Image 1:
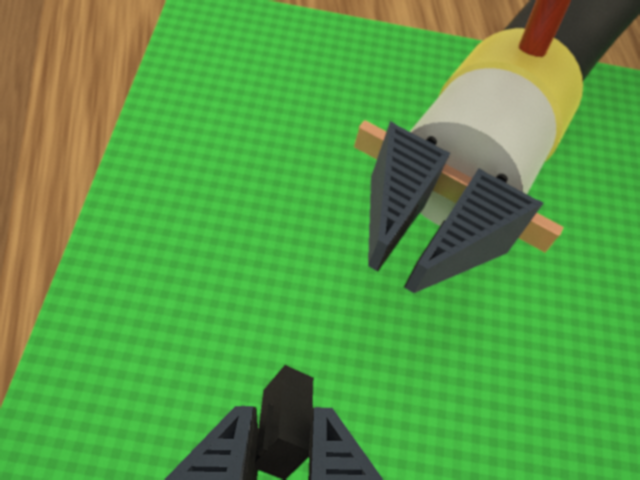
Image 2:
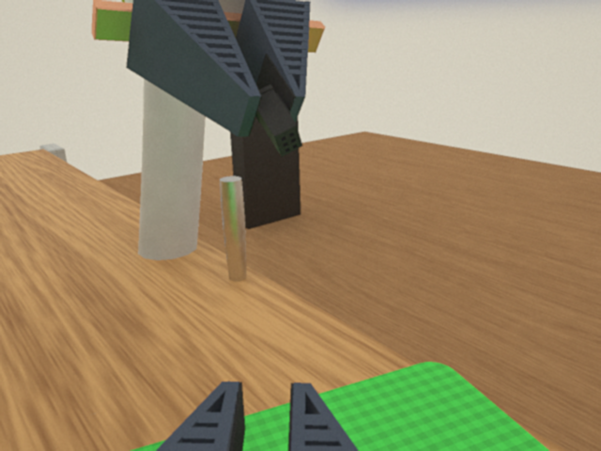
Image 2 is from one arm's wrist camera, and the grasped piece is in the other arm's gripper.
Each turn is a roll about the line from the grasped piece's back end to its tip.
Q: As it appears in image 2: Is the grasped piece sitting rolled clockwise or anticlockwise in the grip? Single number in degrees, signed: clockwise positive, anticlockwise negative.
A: -31.8
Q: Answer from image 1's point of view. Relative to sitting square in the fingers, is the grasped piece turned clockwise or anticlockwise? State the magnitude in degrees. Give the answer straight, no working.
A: clockwise, 31.8°
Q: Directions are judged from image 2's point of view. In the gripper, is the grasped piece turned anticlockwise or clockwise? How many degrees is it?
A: anticlockwise, 31.8°
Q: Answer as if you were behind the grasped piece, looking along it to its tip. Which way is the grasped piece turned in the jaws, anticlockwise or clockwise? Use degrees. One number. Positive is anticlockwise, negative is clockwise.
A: -31.8
